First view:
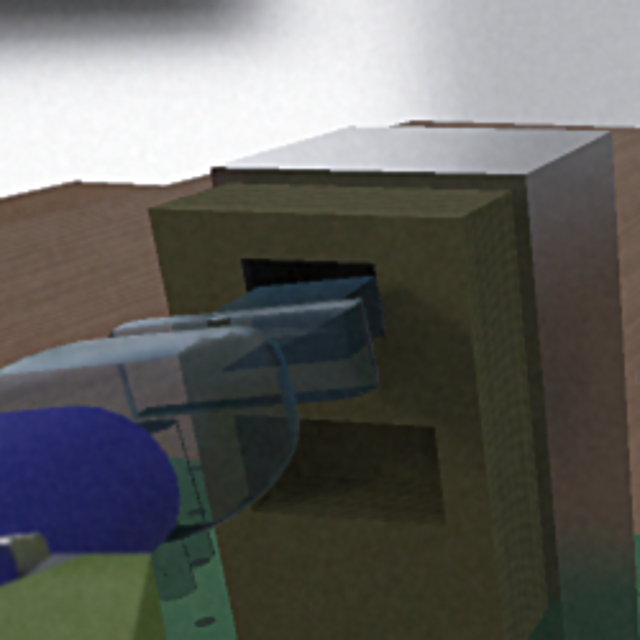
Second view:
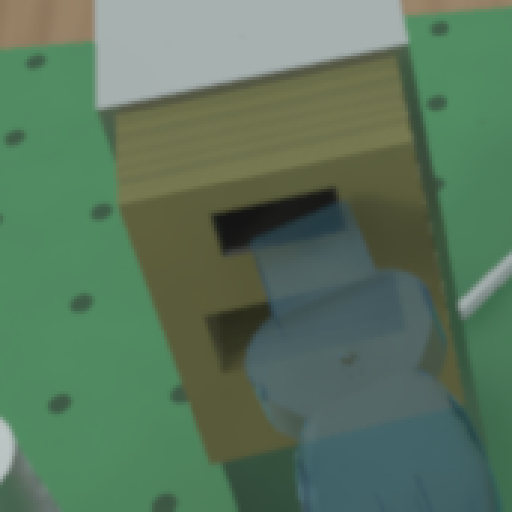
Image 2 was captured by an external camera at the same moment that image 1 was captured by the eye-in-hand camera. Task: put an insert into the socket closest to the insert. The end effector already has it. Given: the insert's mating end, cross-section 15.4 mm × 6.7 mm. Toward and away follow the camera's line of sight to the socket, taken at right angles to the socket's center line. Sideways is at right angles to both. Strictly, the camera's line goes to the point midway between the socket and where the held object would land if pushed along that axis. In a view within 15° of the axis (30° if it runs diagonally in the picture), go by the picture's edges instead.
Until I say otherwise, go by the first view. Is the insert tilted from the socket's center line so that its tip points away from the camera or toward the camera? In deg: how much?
10 degrees away

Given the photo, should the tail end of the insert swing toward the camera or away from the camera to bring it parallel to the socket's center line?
Away

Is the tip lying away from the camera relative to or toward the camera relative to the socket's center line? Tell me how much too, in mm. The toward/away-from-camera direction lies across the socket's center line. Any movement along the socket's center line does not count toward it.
3.0 mm toward

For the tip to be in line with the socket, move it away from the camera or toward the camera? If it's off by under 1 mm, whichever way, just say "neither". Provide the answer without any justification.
Away

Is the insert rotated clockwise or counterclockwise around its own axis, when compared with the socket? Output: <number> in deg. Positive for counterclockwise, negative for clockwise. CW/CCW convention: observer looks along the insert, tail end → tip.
+6

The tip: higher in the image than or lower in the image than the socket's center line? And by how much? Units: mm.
1.5 mm lower
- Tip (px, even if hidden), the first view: (324, 305)
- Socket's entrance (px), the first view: (312, 298)
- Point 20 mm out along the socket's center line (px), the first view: (225, 344)
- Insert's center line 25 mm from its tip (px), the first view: (246, 359)
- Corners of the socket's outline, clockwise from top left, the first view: (245, 263), (370, 267), (379, 333), (257, 327)
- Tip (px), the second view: (303, 233)
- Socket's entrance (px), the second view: (279, 222)
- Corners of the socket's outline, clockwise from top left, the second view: (215, 216), (332, 190), (342, 228), (227, 254)
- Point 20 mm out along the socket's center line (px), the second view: (291, 329)
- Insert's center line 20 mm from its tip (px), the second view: (339, 330)
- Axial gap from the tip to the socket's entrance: 3.2 mm
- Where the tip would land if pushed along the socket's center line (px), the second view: (301, 217)
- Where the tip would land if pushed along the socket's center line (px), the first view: (336, 299)

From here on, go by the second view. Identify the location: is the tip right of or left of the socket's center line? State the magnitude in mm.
3.4 mm right

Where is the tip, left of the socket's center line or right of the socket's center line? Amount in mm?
3.4 mm right
